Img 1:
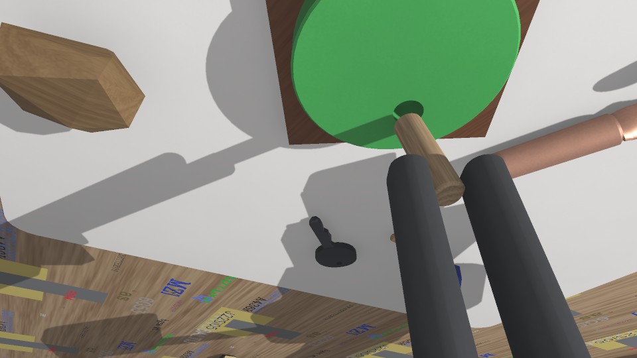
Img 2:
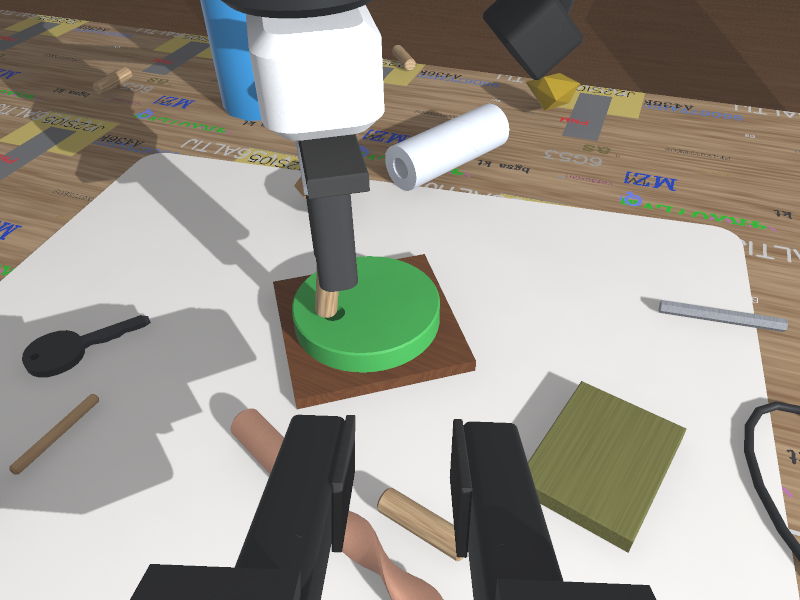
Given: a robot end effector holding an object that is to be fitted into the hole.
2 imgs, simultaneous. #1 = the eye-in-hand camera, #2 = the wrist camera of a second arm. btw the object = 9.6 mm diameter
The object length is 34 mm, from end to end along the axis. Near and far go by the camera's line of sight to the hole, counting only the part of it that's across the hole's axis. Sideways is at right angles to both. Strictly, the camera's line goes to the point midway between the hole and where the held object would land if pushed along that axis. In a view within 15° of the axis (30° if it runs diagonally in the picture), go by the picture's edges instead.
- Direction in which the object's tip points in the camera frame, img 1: [-0.16, -0.68, 0.72]
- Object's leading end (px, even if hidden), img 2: (326, 310)
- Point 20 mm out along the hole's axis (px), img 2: (329, 277)
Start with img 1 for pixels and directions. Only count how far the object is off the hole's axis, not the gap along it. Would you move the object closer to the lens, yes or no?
Yes
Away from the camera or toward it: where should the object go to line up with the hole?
Toward it
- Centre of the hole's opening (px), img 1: (408, 112)
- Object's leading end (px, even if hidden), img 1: (407, 124)
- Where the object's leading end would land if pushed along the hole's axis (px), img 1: (406, 119)
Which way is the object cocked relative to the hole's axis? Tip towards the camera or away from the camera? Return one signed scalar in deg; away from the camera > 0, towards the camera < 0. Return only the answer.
3
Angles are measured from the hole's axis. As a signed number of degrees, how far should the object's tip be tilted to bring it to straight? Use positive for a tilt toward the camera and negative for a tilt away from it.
+3°
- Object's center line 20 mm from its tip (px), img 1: (429, 162)
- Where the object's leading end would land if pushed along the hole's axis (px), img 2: (326, 313)
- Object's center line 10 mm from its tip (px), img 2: (326, 295)
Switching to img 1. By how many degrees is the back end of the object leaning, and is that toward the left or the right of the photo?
11°, toward the right.
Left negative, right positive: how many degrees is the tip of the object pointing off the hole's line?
-11°
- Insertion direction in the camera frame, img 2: [0.02, 0.75, 0.66]
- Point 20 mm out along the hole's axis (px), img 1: (418, 156)
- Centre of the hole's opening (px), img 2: (333, 313)
